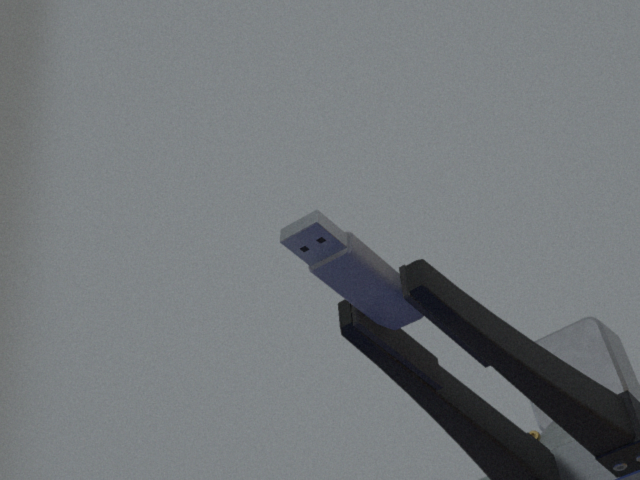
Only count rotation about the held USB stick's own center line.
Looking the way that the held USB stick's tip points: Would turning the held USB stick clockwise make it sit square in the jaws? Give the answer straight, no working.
yes

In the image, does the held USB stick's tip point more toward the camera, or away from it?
toward

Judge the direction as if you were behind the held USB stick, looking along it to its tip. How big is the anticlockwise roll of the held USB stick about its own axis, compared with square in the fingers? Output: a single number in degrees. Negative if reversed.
5

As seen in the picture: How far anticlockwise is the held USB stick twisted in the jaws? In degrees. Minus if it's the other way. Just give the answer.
-5
